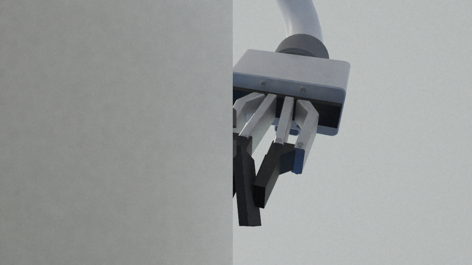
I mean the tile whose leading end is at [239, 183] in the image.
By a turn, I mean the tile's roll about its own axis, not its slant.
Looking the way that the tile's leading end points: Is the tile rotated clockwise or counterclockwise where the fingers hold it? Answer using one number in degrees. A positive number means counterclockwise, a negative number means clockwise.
-20
